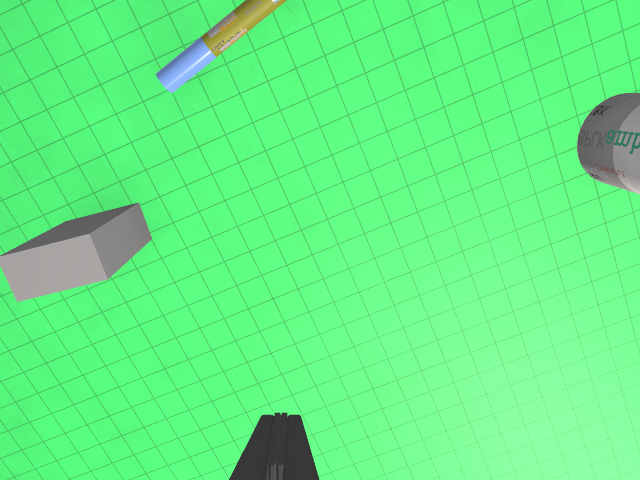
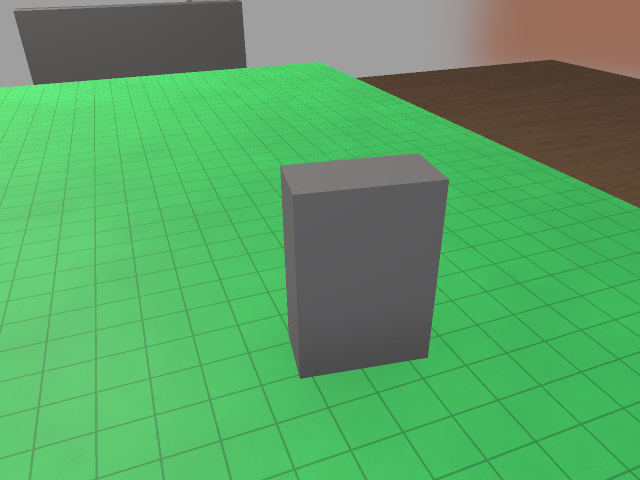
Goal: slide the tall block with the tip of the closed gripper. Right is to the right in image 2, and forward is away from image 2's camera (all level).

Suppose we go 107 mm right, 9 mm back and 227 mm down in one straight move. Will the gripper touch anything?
Yes.
